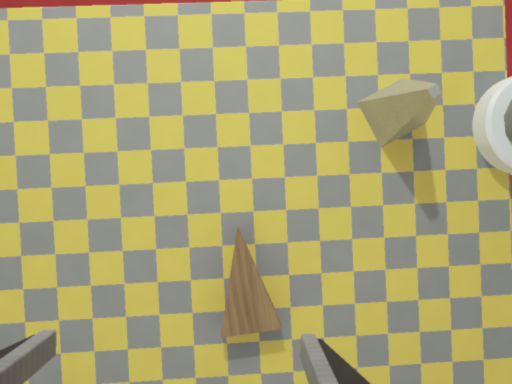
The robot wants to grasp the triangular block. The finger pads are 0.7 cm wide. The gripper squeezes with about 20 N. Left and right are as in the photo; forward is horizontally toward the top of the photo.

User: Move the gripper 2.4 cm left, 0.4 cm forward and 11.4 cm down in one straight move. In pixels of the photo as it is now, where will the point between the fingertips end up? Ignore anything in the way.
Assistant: (176, 265)

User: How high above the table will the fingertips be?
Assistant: 6.6 cm

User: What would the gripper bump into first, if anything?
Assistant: Nothing
